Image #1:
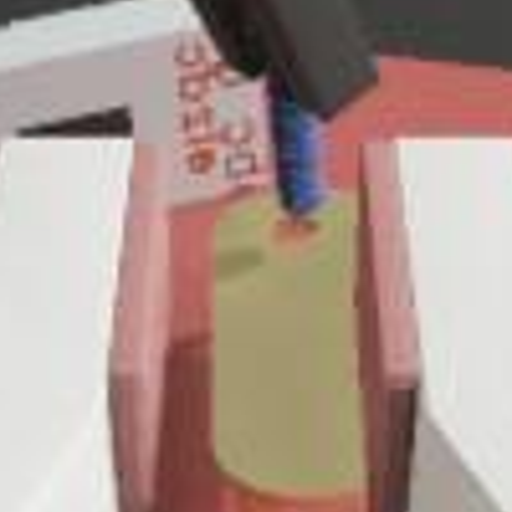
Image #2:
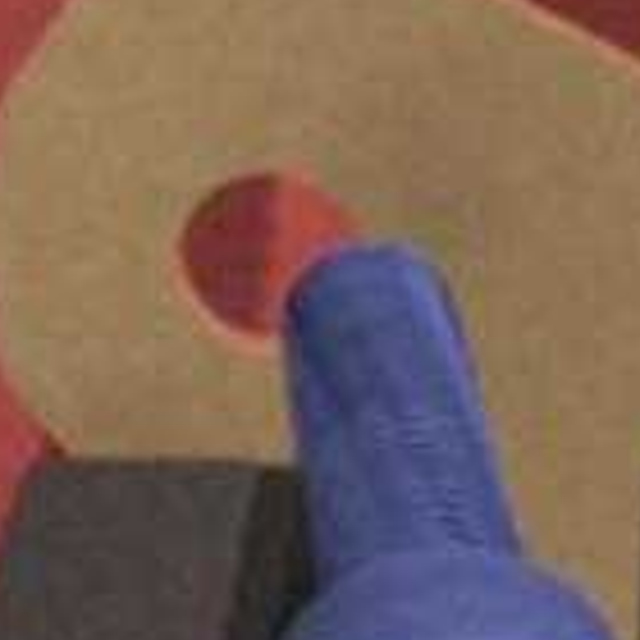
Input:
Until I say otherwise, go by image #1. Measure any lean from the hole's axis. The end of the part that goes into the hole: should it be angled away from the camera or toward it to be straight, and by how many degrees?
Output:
Toward the camera, 9°

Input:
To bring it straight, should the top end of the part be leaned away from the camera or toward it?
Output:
Lean it 9 degrees away from the camera.

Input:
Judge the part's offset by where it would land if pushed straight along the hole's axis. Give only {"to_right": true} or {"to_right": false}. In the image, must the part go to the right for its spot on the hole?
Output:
{"to_right": false}

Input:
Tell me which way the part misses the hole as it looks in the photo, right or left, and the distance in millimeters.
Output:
Right, 2 millimeters

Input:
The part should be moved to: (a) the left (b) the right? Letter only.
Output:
a

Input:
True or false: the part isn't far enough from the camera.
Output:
True

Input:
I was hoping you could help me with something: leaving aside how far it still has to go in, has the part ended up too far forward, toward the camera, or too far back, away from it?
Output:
forward
